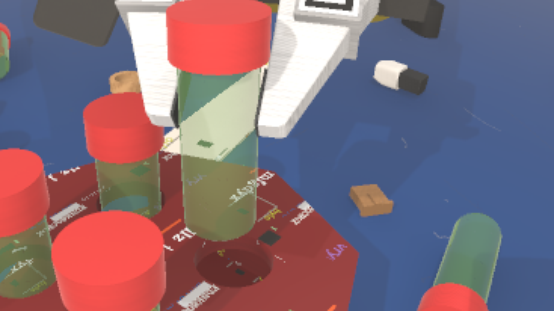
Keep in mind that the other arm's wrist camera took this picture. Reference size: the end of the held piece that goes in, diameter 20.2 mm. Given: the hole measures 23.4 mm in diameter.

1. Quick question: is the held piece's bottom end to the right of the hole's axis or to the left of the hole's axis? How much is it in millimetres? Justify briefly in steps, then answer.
Lower end at (220, 220), hole at (233, 259)
Gap along the axis ≈ 11.7 mm
Pushed straight in, it lands at (219, 251)
Its miss has a component of 14.6 px left
Scale that way ≈ 3.38 px/mm
Offset = 14.6 / 3.38 = 4.3 mm
So: 4.3 mm left
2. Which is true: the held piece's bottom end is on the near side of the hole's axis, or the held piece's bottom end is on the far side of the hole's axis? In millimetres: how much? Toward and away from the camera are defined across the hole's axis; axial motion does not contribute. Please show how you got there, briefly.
Lower end at (220, 220), hole at (233, 259)
Gap along the axis ≈ 11.7 mm
Pushed straight in, it lands at (219, 251)
Its miss has a component of 7.3 px to the far side
Scale that way ≈ 2.25 px/mm
Offset = 7.3 / 2.25 = 3.2 mm
So: 3.2 mm to the far side
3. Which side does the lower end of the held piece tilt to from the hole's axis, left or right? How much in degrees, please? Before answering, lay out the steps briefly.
Lower end at (220, 220)
50 mm back along its center line: (218, 53)
If it were straight, that would be at (224, 54)
The difference has a component of 6.2 px left
At about 4.24 px/mm, that's 6.2 / 4.24 = 1.5 mm
Its tail end leans asin(1.5 / 50) = 2° that way, so its lower end points right
So: 2° right
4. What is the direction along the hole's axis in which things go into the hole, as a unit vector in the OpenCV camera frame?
[-0.06, 0.73, 0.68]
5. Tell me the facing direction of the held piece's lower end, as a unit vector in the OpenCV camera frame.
[-0.03, 0.74, 0.67]
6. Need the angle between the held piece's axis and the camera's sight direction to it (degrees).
53
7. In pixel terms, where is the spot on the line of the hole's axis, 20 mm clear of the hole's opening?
(236, 204)
